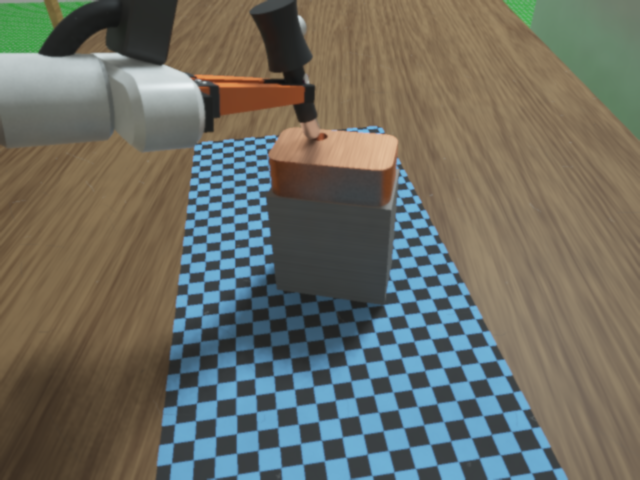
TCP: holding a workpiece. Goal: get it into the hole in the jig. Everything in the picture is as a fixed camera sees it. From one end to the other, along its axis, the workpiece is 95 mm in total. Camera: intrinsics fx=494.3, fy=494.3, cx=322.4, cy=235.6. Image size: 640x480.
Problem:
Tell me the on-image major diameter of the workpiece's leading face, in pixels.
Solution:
13 px

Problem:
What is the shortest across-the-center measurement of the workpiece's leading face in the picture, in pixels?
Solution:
6 px

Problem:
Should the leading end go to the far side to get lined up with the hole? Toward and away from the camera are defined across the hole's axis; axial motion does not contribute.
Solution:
Yes

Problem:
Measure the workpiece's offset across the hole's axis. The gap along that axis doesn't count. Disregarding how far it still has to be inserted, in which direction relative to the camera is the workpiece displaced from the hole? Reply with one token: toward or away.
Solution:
toward

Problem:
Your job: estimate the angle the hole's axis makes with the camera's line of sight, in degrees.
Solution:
63°

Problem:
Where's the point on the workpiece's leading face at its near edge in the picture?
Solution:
[313, 138]

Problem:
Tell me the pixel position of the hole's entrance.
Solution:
[319, 136]

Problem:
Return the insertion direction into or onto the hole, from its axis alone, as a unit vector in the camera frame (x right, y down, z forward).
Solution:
[0.03, 0.78, 0.63]

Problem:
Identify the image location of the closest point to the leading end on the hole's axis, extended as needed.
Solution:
[318, 133]

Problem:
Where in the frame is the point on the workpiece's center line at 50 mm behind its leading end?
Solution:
[293, 71]

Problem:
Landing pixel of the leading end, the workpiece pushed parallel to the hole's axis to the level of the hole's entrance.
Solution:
[313, 138]

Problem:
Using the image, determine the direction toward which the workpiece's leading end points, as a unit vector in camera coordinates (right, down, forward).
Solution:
[0.26, 0.75, 0.61]

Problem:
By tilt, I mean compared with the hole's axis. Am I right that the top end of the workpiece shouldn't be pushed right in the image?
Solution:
No

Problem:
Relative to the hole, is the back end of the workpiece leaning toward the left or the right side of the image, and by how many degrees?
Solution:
Toward the left side, 13 degrees
